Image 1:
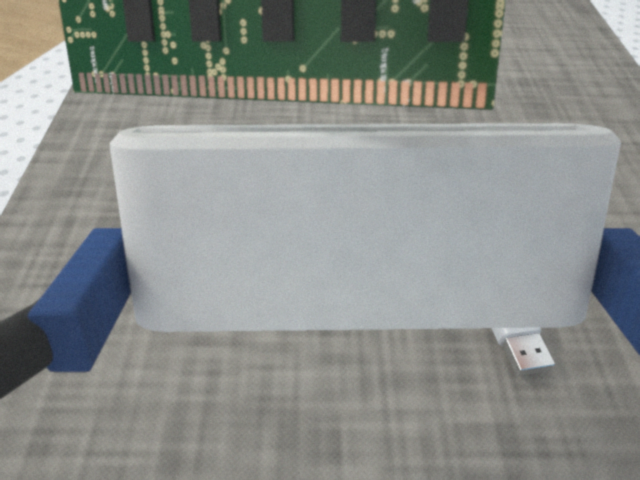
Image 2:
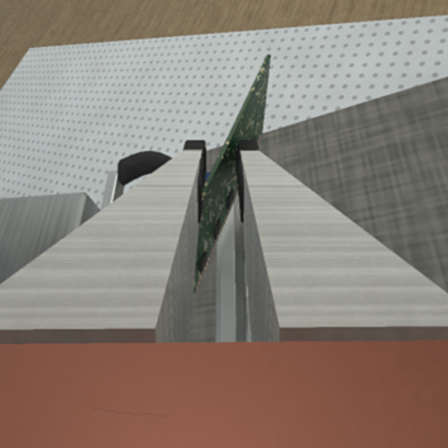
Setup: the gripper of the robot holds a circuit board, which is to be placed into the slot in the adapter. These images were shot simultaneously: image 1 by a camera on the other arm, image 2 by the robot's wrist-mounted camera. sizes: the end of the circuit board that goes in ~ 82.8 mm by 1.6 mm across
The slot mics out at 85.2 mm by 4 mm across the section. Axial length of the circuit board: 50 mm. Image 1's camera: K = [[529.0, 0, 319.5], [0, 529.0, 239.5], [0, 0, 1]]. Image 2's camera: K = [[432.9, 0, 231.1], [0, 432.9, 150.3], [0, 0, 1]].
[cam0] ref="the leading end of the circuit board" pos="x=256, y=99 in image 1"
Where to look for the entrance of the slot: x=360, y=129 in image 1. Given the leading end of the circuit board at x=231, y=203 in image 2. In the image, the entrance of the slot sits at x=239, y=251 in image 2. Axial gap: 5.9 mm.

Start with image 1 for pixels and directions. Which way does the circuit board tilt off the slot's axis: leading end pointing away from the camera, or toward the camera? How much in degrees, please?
0 degrees

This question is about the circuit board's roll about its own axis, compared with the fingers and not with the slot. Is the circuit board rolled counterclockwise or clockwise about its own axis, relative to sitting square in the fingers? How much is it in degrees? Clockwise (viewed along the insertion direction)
Clockwise, 21 degrees

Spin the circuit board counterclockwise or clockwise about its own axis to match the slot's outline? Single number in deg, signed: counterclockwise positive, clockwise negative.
21

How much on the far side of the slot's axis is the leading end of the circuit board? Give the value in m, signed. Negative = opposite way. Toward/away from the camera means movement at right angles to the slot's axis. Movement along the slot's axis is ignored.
-0.0032
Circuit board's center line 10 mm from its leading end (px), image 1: x=253, y=41
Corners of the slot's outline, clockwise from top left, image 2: x=233, y=167, x=241, y=167, x=247, y=363, x=236, y=363
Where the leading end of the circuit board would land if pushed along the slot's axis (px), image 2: x=231, y=210
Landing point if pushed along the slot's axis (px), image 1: x=257, y=132

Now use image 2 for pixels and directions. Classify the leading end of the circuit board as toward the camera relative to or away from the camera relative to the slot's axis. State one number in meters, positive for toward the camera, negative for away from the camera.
-0.0191

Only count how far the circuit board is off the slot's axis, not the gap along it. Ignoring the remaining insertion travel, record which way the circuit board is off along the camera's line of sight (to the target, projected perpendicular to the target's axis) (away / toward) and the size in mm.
Away, 19.1 mm

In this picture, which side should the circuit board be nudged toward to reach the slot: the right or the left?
It should be nudged toward the right.
